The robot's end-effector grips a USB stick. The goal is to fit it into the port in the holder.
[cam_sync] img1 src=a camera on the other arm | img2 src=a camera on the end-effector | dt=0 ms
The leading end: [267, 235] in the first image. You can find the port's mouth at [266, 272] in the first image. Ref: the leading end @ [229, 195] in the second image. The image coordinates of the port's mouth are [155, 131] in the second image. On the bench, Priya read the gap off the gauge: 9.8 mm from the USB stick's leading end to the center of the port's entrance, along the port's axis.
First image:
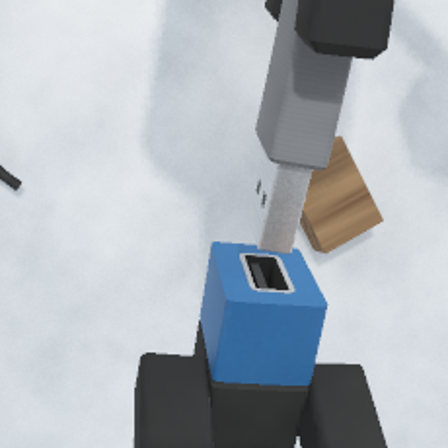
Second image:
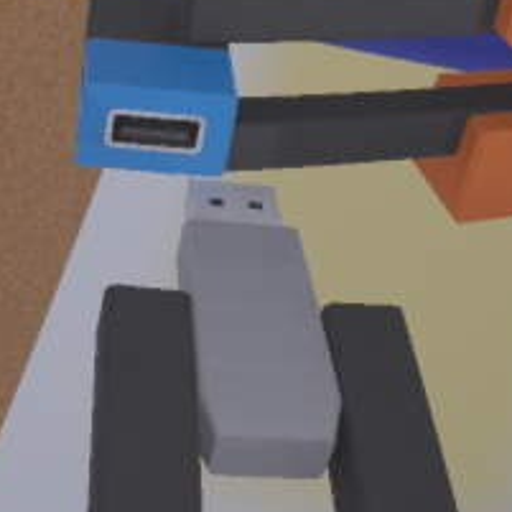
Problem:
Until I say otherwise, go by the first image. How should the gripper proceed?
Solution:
Swing the USB stick's back end 4 deg to the left, pivoting on its leading end. Move the USB stick 0.6 mm to the right and 10.9 mm further from the camera. Then slide it straight in.
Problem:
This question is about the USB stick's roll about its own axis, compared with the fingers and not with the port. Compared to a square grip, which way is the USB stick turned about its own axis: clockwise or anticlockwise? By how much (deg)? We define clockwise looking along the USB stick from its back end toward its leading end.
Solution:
0 deg
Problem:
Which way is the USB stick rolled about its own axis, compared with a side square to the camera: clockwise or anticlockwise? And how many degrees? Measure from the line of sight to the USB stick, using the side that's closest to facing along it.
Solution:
13 deg anticlockwise
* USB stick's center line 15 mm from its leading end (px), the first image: [293, 129]
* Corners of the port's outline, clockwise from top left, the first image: [243, 255], [275, 257], [289, 290], [255, 288]
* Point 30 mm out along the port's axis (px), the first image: [298, 75]
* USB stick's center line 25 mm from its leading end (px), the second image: [247, 306]
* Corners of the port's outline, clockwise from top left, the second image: [113, 113], [200, 121], [195, 149], [110, 141]
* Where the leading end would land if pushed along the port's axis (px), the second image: [224, 154]
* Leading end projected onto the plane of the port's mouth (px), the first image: [256, 301]
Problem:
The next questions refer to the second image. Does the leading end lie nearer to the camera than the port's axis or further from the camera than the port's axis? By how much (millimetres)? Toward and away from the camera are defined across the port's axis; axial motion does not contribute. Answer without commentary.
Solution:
5.2 mm further
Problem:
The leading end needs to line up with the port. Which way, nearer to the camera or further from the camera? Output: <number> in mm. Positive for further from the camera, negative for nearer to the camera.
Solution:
-5.2
